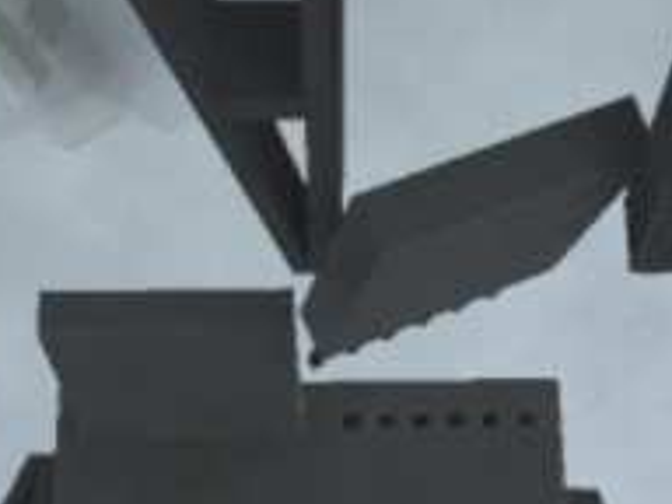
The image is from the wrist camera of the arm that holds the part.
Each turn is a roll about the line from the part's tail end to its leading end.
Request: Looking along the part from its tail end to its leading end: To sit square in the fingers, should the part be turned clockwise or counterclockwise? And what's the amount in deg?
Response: Clockwise, 26 degrees
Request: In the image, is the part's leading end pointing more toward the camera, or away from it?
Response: Away
